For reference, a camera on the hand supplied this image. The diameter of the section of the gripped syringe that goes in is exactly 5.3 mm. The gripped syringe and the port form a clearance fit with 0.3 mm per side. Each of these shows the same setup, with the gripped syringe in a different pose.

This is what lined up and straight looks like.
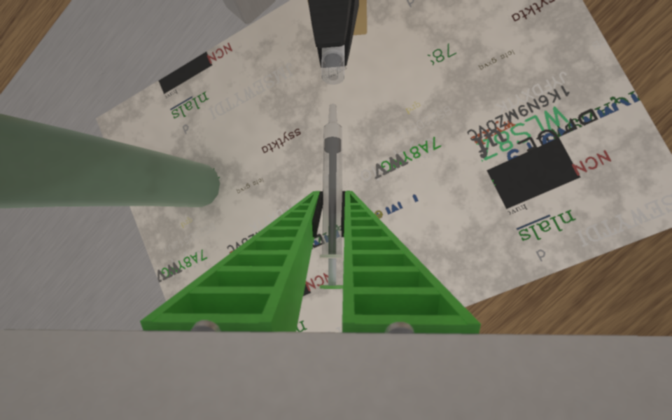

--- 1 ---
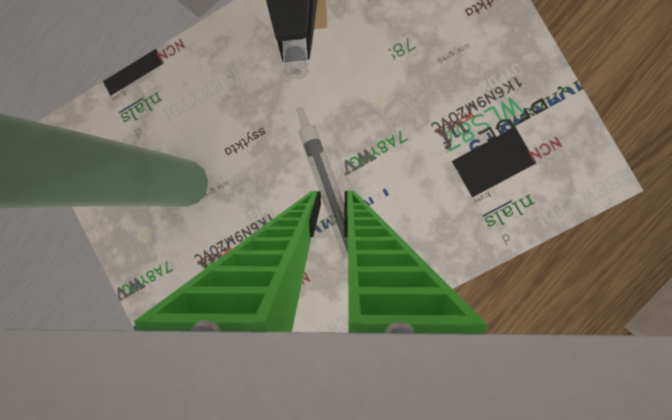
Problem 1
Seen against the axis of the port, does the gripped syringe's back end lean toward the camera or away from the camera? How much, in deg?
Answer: 0°

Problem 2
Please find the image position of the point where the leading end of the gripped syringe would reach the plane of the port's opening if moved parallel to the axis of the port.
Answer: (297, 77)

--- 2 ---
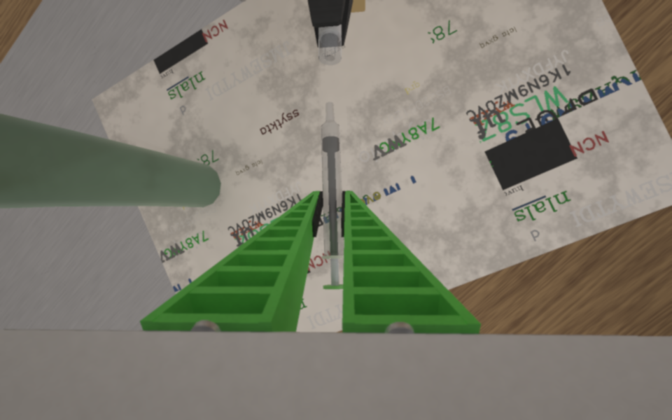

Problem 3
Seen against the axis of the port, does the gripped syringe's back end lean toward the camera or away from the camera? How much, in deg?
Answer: Toward, 1°

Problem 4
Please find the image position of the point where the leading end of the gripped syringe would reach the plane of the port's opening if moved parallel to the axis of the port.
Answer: (329, 56)

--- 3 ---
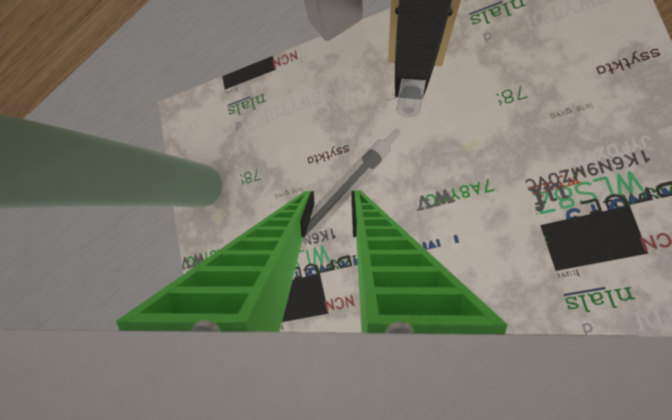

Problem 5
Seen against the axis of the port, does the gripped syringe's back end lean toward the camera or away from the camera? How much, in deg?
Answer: Toward, 9°

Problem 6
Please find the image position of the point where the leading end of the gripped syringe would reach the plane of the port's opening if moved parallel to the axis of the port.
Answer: (399, 118)
